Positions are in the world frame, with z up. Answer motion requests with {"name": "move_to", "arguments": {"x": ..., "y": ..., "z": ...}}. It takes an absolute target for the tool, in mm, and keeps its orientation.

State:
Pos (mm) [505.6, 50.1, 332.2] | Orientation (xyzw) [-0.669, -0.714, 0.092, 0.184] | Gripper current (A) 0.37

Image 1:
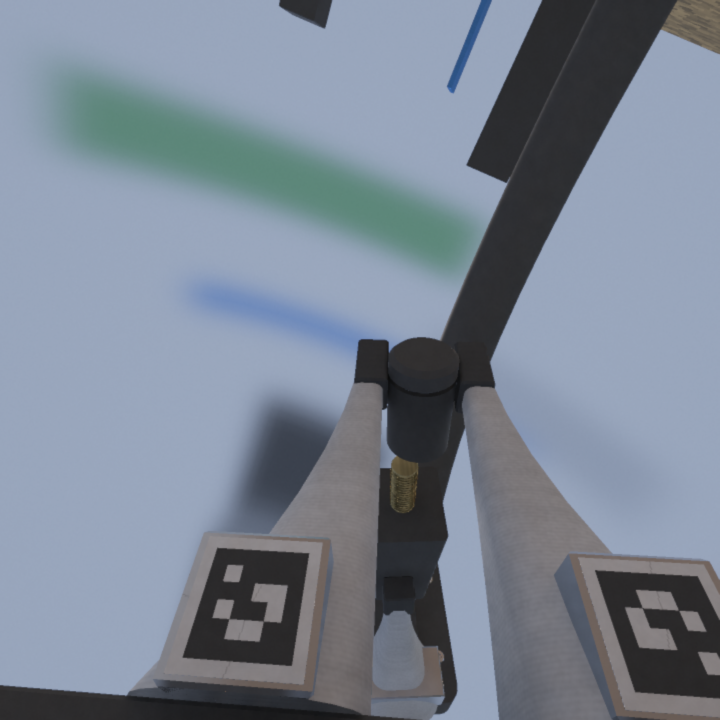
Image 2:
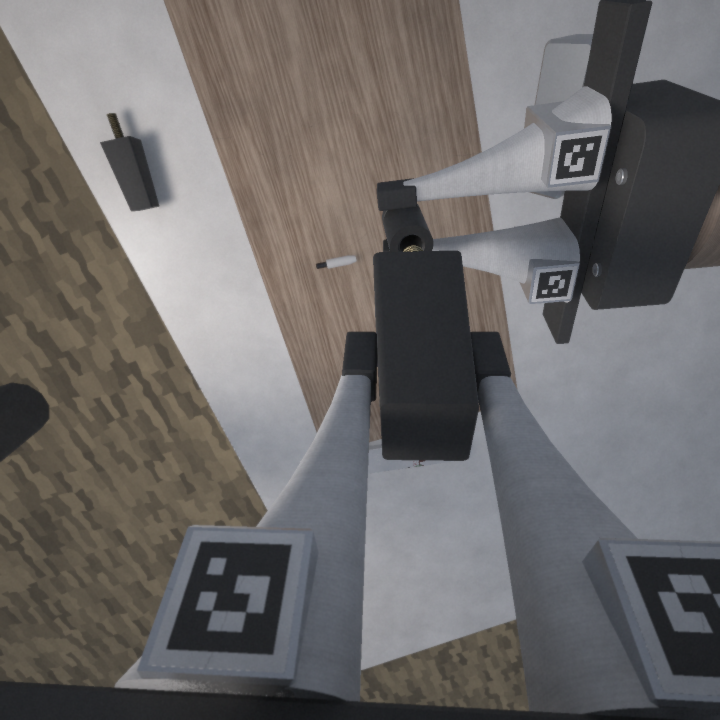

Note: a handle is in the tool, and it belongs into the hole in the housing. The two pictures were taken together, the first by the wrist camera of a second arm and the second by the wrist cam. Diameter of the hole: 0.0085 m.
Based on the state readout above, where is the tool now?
[505.6, 50.1, 332.2]
